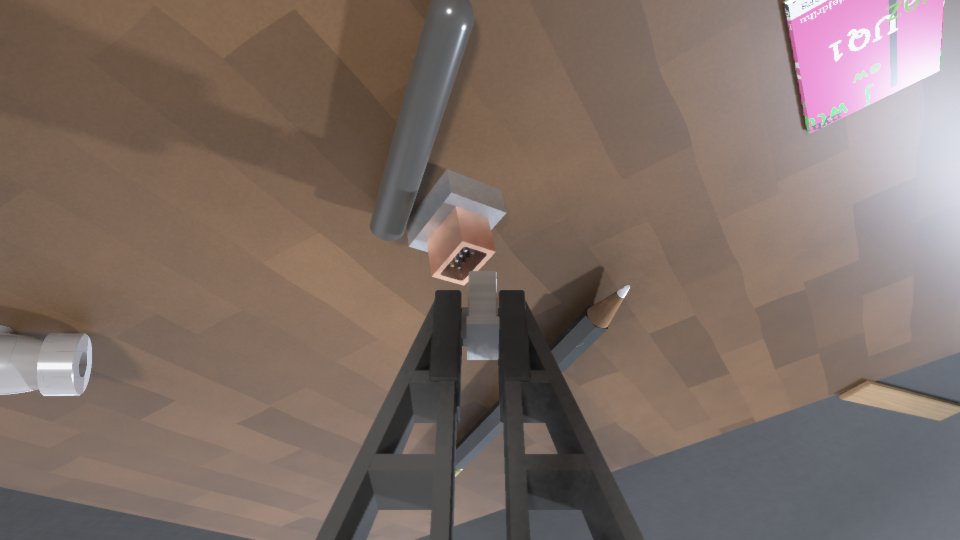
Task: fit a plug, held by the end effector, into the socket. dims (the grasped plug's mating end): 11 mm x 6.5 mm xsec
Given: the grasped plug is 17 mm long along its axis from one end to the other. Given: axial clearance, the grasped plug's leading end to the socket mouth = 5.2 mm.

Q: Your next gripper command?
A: Tilt the plug's tail end 8° right and 8° farther from the camera, pivoting on its tip. Roll it 33° clockwise, as seen from its tail end. Shift the plug 3.5 mm left and 3.2 mm closer to the camera. Then push it straight in.
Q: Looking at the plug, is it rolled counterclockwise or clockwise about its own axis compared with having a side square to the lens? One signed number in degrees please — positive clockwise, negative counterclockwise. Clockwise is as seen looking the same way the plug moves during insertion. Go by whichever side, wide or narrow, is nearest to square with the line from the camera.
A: 0
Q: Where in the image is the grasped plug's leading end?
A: (482, 286)
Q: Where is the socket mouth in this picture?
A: (463, 264)
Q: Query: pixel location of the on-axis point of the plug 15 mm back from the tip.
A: (482, 335)
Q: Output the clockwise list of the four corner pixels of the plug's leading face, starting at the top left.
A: (468, 270), (496, 270), (495, 302), (469, 302)
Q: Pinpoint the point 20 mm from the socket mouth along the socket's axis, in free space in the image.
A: (476, 334)
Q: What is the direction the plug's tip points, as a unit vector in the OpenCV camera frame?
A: [0.00, -0.70, 0.72]
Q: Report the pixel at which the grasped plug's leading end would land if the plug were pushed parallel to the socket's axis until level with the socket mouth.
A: (479, 269)
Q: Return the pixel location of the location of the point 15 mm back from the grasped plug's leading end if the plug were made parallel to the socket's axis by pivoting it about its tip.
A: (493, 339)
